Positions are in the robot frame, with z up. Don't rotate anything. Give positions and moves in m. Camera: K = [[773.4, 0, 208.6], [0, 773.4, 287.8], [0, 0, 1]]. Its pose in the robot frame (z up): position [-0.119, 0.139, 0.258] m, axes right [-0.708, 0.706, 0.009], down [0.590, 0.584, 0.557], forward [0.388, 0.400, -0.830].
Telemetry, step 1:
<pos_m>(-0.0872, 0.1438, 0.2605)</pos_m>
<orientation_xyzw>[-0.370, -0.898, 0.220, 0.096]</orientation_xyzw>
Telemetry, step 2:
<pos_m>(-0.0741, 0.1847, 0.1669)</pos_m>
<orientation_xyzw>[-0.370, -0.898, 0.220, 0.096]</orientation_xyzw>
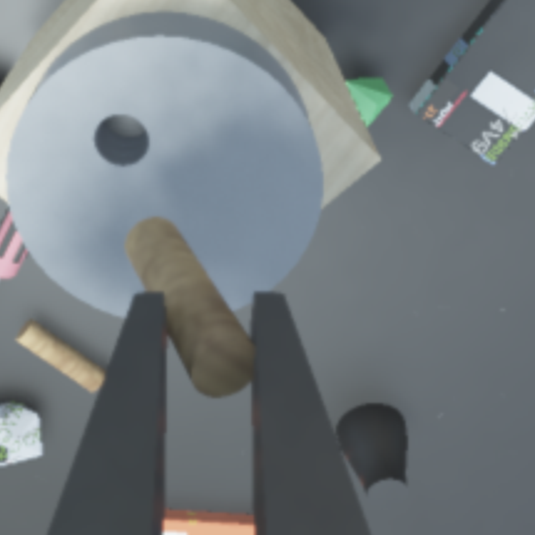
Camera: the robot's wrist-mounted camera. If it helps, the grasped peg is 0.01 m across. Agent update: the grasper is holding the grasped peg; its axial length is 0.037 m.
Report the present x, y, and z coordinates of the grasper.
(-0.0741, 0.1847, 0.1669)
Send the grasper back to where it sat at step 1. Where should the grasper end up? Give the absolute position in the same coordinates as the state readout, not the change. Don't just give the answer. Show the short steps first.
Now at (-0.0741, 0.1847, 0.1669)
Move by (-0.0131, -0.0409, 0.0936)
x: -0.0741 - 0.0131 = -0.0872
y: 0.1847 - 0.0409 = 0.1438
z: 0.1669 + 0.0936 = 0.2605
So: (-0.0872, 0.1438, 0.2605)
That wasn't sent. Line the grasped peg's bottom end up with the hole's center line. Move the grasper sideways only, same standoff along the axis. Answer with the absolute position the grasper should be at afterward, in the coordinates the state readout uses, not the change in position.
(-0.0767, 0.1729, 0.1669)
